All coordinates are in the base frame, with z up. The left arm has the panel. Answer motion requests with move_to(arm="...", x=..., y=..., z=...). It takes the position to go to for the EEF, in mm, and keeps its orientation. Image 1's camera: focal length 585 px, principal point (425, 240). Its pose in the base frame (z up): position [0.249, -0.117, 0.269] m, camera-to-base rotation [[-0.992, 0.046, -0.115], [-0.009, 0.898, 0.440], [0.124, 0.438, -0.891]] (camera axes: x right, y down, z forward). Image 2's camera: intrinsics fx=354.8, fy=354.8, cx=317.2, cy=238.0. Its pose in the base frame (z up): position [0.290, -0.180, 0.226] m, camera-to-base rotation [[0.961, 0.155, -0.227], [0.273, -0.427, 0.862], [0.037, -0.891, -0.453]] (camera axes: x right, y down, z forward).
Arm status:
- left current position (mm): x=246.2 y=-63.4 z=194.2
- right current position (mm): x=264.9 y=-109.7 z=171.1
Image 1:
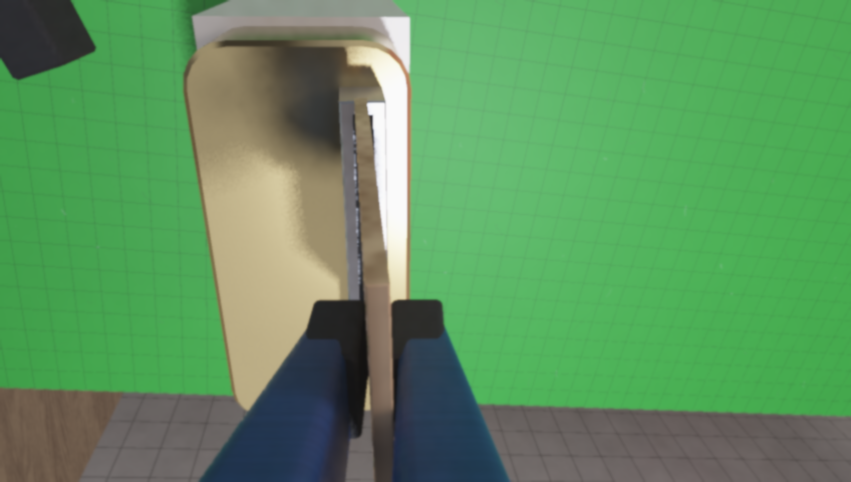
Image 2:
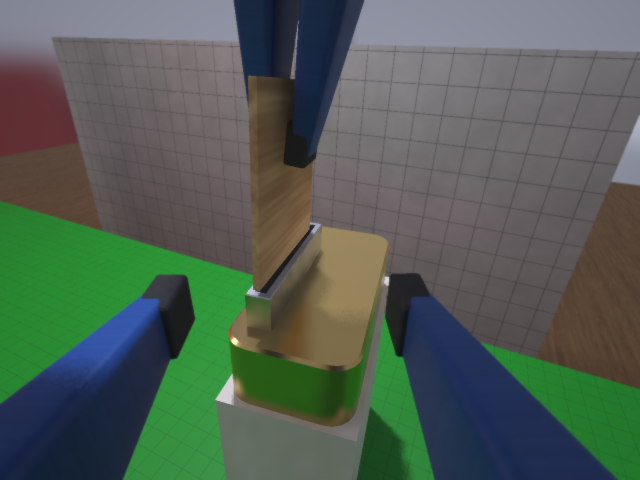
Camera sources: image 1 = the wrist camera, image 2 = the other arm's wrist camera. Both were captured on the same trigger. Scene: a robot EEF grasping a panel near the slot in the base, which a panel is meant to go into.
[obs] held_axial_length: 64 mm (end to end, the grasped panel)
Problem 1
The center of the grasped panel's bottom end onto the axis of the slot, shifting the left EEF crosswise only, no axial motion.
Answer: move_to(arm="left", x=246.2, y=-58.5, z=194.2)
